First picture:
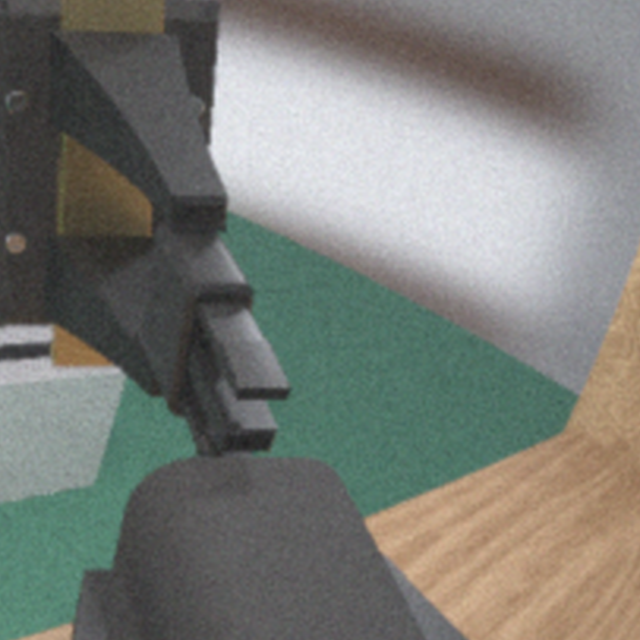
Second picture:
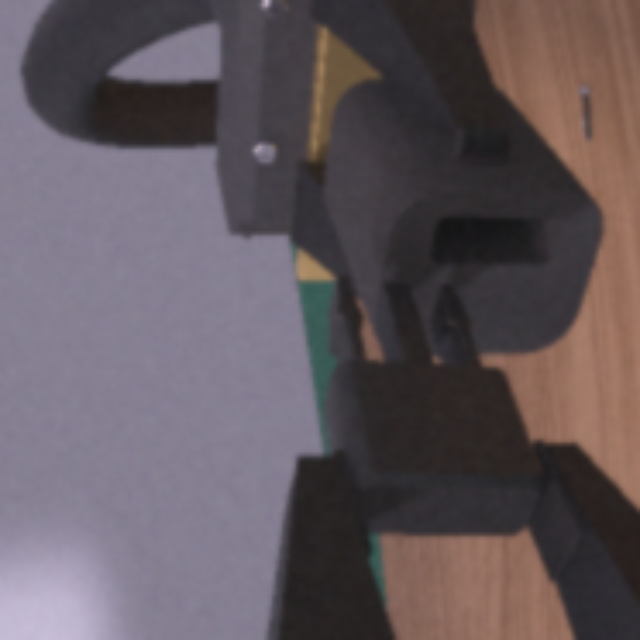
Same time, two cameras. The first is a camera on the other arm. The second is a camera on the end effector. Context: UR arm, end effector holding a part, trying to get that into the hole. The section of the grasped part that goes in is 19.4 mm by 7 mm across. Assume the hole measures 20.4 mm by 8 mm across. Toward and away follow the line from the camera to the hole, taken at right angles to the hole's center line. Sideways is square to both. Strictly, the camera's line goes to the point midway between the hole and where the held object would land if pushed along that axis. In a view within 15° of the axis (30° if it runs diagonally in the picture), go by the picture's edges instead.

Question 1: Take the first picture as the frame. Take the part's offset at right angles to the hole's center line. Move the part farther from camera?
Yes

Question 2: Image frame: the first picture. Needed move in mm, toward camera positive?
-10.4 mm

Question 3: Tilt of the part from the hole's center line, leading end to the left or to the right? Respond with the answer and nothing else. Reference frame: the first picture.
left

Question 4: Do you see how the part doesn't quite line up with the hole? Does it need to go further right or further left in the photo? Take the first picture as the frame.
It needs to go further left.
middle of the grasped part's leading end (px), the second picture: (390, 301)

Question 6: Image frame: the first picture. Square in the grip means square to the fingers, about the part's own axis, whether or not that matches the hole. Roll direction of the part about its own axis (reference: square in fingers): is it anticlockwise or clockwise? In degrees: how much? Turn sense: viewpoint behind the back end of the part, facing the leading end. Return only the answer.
0 degrees
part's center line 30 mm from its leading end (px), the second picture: (431, 450)
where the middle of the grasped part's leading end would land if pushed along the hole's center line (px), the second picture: (384, 286)
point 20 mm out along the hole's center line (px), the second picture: (546, 324)
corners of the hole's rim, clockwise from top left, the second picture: (437, 216), (564, 218), (551, 264), (428, 264)

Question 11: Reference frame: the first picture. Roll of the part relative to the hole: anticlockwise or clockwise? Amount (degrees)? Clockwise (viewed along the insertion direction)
clockwise, 2 degrees
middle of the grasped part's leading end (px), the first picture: (250, 443)
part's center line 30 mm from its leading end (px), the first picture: (192, 315)
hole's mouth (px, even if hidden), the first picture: (174, 559)
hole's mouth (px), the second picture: (497, 241)
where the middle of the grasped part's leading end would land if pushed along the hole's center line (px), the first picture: (259, 461)
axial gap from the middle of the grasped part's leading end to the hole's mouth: 3.7 mm

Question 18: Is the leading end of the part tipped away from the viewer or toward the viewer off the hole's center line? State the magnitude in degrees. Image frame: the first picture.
away, 3 degrees

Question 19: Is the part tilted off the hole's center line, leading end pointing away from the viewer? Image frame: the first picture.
yes
